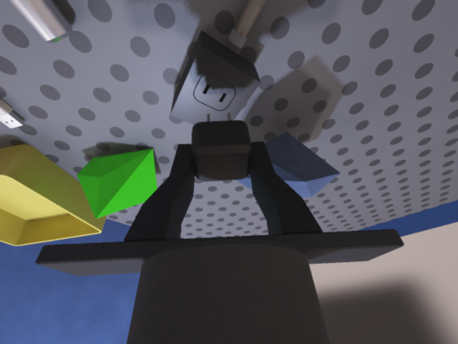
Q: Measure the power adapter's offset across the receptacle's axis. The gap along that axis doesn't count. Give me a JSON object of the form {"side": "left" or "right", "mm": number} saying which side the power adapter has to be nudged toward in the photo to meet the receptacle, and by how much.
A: {"side": "left", "mm": 1.5}
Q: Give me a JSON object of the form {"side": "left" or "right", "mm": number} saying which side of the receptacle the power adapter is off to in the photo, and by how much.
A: {"side": "right", "mm": 1.5}
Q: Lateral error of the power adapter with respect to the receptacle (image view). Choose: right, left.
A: Right
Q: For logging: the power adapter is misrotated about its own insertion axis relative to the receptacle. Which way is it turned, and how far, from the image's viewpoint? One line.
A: counterclockwise 31 degrees
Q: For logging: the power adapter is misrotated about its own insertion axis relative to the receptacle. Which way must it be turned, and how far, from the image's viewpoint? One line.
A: clockwise 31 degrees
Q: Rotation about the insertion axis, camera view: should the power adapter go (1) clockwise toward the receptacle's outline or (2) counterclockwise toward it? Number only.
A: 1
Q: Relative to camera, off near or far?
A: Far
